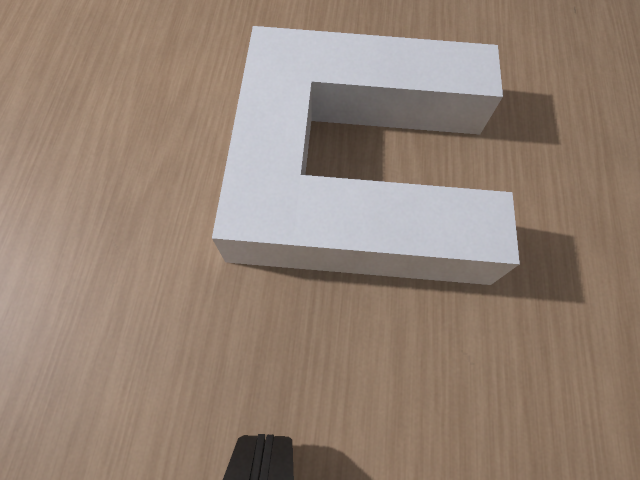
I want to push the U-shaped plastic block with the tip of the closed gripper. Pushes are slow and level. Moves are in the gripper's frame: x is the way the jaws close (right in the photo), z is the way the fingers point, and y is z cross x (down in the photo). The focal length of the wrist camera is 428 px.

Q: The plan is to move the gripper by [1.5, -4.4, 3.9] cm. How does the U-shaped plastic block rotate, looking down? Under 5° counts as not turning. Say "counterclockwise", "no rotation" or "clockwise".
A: no rotation
